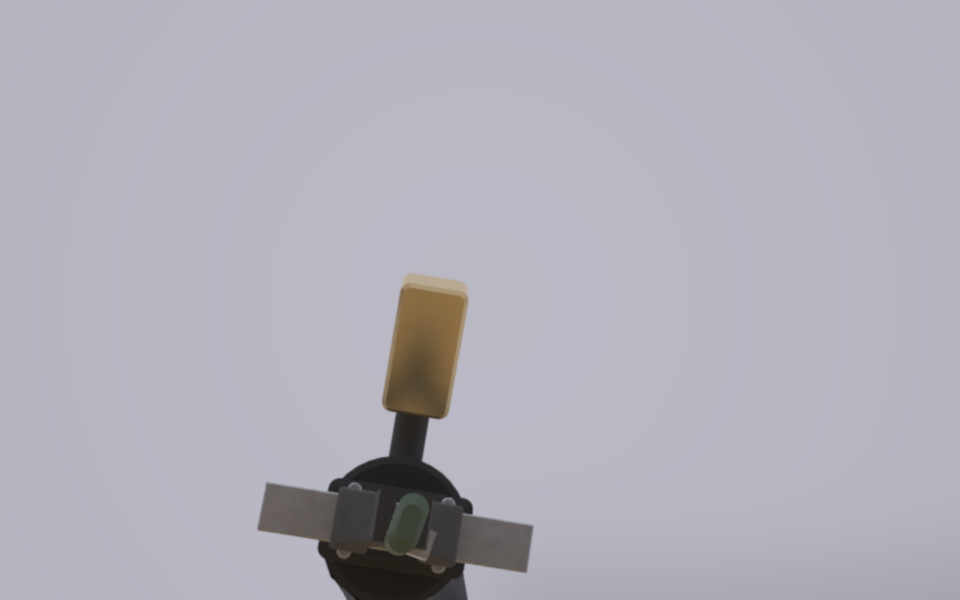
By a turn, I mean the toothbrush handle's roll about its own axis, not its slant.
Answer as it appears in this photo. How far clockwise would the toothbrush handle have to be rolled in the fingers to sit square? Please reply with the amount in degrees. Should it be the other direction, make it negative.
-11
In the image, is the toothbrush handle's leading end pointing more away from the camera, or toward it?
Toward
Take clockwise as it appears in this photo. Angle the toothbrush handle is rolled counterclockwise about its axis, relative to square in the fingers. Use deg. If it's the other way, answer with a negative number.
-11
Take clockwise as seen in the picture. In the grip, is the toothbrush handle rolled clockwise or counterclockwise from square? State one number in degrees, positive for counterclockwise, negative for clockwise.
-11
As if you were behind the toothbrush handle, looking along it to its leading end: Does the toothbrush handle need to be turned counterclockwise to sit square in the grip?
No
